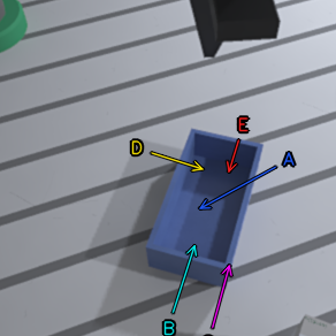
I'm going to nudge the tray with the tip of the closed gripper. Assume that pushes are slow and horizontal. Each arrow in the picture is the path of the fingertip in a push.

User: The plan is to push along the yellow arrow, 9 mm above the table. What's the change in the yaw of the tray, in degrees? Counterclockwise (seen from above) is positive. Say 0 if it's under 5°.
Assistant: -20

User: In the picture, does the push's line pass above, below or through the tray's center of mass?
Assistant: Above it

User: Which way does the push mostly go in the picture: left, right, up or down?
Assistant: right

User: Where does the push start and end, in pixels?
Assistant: From (151, 152) to (202, 168)
